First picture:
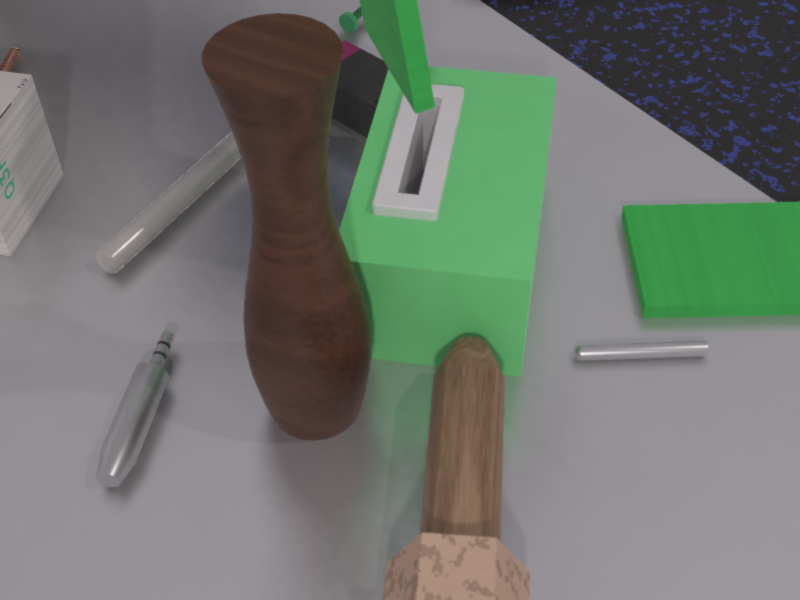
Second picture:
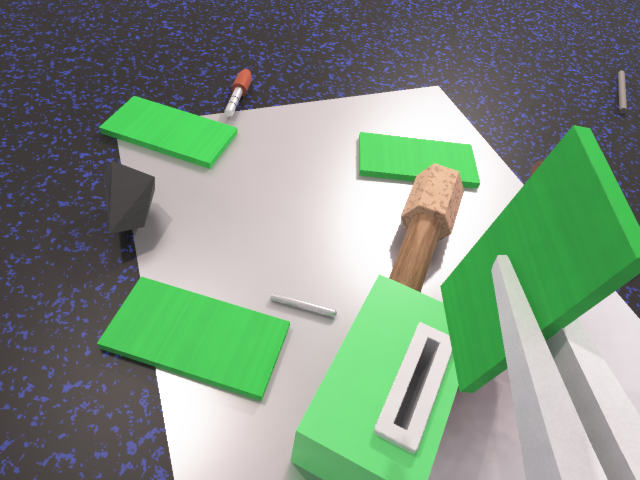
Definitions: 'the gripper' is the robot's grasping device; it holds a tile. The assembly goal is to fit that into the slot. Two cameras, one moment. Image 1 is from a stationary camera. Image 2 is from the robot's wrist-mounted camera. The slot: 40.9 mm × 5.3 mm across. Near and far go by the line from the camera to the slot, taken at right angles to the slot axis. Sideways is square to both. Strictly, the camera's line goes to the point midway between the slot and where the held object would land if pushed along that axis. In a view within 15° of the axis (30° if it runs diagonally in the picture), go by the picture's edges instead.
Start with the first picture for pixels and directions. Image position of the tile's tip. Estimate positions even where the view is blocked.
(398, 67)
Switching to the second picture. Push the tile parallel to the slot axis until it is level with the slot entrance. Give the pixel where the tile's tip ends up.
(433, 371)
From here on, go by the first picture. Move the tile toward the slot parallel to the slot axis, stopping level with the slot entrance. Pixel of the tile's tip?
(400, 156)
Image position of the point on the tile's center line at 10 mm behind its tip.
(392, 32)
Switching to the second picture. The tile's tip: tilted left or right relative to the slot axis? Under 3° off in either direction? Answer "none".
Left
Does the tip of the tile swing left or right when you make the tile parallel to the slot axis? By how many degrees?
8° right
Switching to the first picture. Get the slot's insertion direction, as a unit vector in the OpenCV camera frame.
[0.01, 0.68, 0.74]
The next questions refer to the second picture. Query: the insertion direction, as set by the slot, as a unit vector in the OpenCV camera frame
[-0.10, 0.64, 0.76]
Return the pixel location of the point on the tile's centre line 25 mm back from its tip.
(490, 302)
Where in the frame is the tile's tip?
(455, 336)
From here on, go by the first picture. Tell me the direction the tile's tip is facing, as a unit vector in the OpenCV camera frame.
[0.16, 0.69, 0.71]
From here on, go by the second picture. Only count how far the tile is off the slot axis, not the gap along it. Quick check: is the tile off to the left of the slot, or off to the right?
It's off to the right.
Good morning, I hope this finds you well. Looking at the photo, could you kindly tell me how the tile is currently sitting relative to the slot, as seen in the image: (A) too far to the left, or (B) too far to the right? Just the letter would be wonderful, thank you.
B
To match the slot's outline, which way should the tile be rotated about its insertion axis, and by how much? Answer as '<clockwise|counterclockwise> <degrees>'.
clockwise 28
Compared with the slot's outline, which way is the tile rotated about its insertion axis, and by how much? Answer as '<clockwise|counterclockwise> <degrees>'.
counterclockwise 28
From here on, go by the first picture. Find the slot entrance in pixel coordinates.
(420, 142)
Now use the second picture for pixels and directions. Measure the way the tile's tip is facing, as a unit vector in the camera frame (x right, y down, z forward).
[-0.23, 0.58, 0.78]
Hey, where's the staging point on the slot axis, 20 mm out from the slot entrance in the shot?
(432, 356)
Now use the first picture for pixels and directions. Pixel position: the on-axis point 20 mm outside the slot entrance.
(420, 79)
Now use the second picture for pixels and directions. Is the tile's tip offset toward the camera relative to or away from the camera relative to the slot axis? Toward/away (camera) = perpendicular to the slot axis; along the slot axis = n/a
Away
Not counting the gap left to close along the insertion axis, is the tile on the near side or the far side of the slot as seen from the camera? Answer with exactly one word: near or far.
far
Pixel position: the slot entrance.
(418, 380)
